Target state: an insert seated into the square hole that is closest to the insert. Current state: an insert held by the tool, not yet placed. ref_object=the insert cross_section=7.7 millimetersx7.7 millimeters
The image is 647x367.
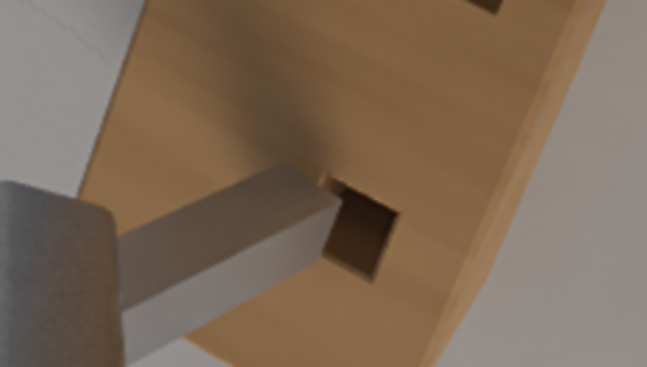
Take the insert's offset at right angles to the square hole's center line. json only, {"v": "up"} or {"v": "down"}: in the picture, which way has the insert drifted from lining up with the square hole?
{"v": "up"}
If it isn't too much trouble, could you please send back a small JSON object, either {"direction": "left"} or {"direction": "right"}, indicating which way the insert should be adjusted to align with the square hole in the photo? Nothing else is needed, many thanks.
{"direction": "right"}
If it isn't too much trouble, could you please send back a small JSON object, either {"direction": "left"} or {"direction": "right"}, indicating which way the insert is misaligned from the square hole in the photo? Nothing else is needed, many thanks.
{"direction": "left"}
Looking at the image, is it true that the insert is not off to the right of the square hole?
Yes
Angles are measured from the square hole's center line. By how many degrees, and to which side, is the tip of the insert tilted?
10.7° to the right
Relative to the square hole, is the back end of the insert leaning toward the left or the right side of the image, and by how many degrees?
Toward the left side, 10.7 degrees
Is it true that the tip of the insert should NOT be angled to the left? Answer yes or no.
no
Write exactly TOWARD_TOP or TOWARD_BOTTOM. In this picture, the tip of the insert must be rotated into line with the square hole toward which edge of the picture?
TOWARD_TOP
